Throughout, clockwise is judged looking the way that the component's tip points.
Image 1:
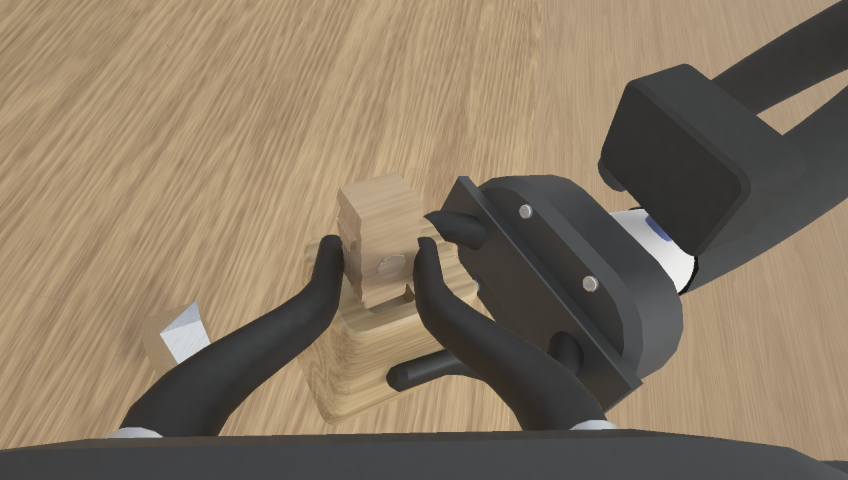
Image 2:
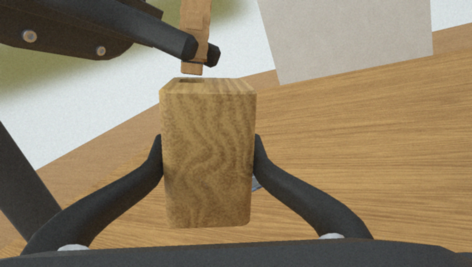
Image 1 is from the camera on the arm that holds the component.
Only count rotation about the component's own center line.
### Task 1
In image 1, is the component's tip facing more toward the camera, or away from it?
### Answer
away
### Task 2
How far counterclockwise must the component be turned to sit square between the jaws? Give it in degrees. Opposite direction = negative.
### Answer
-27
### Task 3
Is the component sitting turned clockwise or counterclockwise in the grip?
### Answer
counterclockwise
